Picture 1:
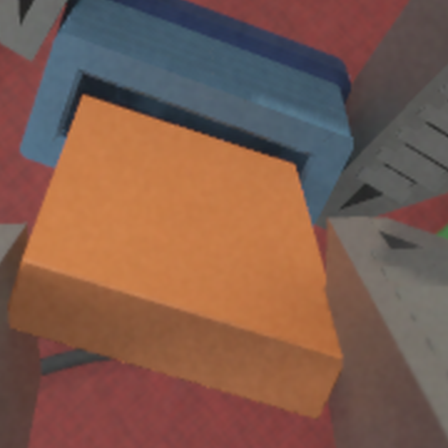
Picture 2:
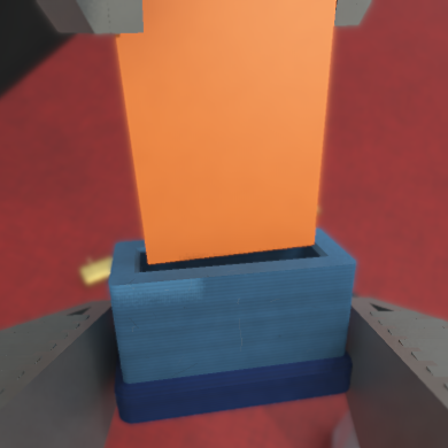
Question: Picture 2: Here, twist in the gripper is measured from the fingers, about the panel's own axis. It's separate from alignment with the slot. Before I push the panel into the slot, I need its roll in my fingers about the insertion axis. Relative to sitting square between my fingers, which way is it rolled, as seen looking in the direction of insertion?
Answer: Clockwise

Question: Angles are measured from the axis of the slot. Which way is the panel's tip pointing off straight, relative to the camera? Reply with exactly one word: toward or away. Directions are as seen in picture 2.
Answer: away

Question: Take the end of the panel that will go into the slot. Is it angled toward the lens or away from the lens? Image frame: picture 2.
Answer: Away from the lens
